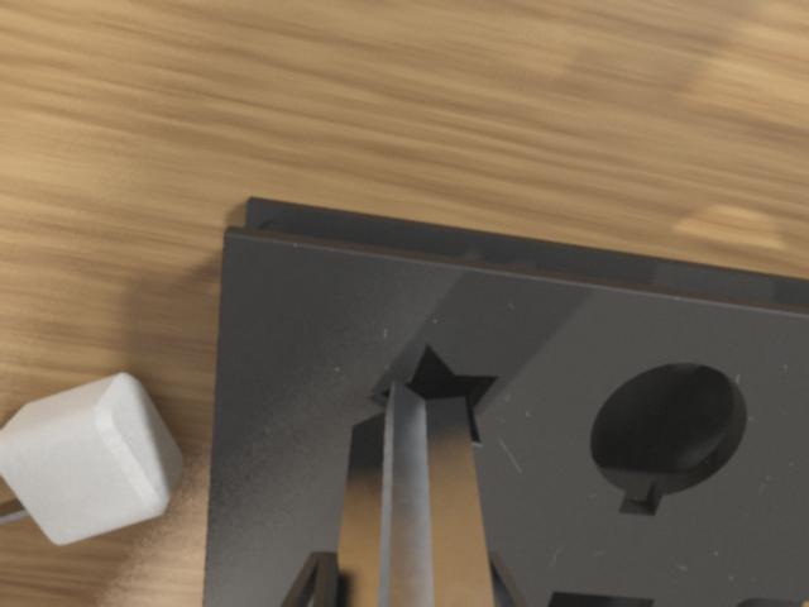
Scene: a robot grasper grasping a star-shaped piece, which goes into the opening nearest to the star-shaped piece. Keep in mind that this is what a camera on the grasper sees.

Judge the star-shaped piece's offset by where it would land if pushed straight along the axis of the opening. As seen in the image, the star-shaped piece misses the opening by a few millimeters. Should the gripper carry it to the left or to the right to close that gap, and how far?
To the right, 4.8 mm
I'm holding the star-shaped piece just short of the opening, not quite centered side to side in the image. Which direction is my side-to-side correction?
Rightward.
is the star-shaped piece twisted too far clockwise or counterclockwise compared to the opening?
counterclockwise
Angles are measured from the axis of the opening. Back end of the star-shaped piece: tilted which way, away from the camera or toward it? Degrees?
Away from the camera, 5°
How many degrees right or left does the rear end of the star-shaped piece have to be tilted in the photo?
4° right.
